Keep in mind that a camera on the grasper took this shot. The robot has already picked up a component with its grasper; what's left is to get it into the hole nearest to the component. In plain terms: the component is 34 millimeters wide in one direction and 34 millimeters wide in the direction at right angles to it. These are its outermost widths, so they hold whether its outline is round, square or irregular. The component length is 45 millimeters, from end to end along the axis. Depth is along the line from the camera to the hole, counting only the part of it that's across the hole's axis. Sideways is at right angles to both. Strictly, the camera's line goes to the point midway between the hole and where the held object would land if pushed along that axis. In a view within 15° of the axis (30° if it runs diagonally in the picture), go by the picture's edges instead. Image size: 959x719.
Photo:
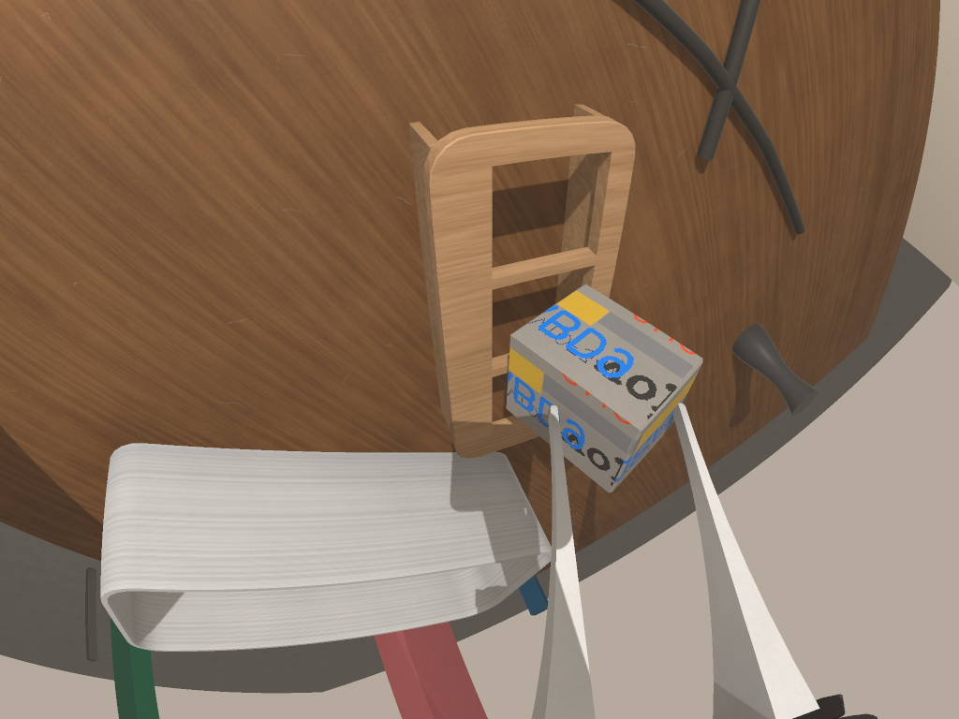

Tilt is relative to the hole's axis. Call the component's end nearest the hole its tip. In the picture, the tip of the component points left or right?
left
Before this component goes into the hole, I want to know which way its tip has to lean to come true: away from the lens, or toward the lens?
Away from the lens
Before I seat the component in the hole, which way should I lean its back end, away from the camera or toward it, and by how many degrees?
Toward the camera, by 12 degrees.
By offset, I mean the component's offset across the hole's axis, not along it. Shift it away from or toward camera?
Toward
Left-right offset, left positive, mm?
4.4 mm
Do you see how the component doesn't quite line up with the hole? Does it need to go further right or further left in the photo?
It needs to go further right.
